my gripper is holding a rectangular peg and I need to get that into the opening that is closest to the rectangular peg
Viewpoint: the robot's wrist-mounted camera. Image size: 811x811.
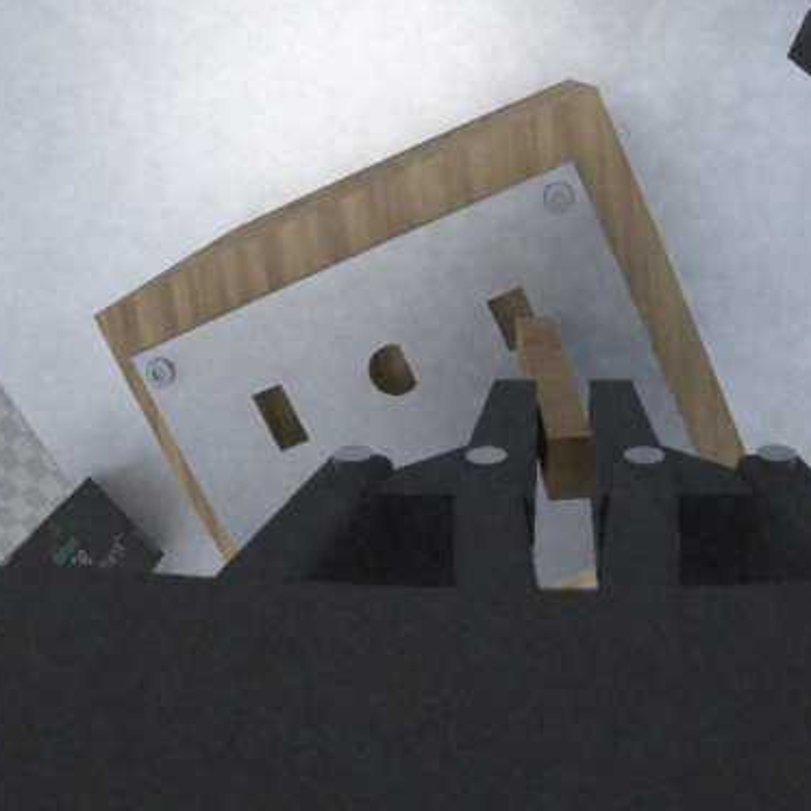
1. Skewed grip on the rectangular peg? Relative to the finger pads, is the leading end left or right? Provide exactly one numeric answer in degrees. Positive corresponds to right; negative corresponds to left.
-7
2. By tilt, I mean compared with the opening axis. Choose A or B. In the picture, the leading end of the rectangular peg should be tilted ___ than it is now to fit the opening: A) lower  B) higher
A
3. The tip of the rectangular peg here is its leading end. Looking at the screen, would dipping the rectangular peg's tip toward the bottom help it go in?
Yes
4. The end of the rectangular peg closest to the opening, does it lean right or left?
It leans left.
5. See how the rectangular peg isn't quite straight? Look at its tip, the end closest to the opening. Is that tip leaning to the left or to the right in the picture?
Left
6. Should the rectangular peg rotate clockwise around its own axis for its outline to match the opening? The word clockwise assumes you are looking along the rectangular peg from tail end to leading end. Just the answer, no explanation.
No
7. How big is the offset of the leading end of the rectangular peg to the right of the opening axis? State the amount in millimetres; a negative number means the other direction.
3.3
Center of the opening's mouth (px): (515, 319)
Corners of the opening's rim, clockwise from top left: (486, 301), (521, 286), (544, 337), (509, 352)
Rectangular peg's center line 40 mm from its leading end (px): (564, 449)
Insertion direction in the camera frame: [-0.04, -0.21, 0.98]
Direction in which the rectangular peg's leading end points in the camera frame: [-0.12, -0.31, 0.94]
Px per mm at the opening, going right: 5.2
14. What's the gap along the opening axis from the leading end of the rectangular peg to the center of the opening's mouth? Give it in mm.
Unclear from nearly end-on: about 4 to 24 mm. A look from the side would settle it.
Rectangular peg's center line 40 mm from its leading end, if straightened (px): (538, 421)
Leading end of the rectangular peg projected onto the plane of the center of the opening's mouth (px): (532, 317)
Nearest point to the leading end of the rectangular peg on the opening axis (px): (515, 344)
